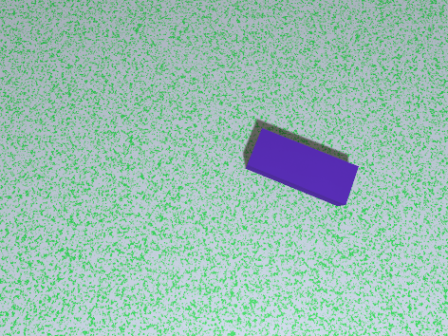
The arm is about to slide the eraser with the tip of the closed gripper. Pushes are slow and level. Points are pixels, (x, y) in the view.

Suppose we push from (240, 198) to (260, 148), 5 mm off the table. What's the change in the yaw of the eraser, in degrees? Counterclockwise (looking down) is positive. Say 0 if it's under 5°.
-31
